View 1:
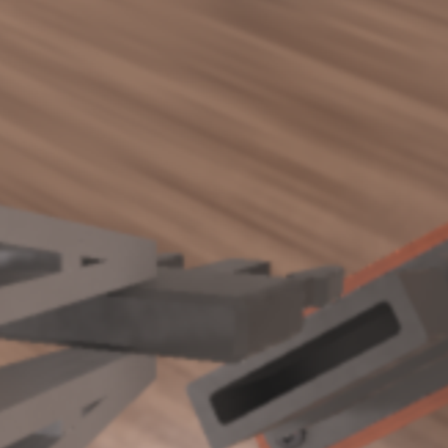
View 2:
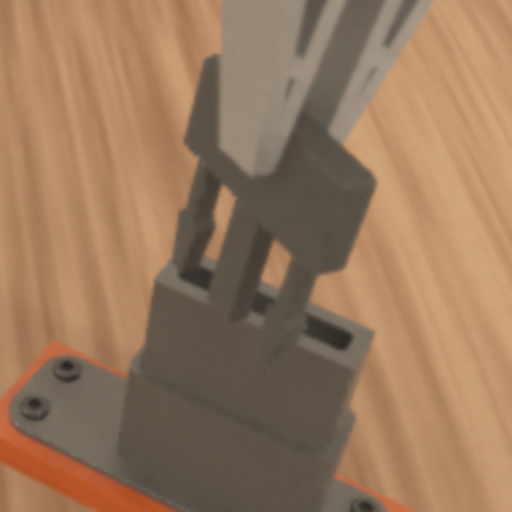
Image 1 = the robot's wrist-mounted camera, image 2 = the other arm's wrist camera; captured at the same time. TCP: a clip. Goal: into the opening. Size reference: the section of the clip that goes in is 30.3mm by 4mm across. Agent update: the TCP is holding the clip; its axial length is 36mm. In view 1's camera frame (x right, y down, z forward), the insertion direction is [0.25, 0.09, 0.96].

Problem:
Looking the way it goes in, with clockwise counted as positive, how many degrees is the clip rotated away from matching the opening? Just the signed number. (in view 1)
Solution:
+31

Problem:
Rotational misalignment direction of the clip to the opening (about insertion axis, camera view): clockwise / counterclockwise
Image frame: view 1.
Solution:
clockwise

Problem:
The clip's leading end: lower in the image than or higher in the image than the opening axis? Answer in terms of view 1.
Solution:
higher

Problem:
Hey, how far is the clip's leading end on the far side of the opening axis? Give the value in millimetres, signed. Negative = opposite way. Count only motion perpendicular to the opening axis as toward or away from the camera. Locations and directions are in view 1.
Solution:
2

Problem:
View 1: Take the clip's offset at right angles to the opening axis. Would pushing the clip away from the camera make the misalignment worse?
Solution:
Yes

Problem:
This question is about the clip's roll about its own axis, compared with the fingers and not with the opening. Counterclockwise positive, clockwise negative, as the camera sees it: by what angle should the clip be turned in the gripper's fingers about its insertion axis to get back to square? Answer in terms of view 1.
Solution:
2°

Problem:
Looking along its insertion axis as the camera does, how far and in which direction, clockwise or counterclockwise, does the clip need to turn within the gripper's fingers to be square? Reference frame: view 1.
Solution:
It needs to turn 2° counterclockwise in the fingers.

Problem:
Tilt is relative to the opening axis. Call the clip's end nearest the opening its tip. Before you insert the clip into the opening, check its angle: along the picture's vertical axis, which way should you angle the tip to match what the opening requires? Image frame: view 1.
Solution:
Down
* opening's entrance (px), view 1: (303, 364)
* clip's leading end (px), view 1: (252, 273)
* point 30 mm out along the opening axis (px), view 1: (198, 395)
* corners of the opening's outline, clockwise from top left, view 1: (206, 395), (387, 297), (403, 331), (221, 428)
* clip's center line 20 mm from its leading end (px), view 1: (176, 295)
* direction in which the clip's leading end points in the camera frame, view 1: [0.25, 0.00, 0.97]
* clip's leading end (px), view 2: (226, 311)
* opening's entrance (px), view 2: (265, 305)
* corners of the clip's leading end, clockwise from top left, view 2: (169, 260), (190, 255), (286, 366), (265, 372)
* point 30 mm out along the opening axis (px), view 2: (301, 160)
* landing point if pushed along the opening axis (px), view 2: (217, 347)
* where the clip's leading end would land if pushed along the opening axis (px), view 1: (277, 271)
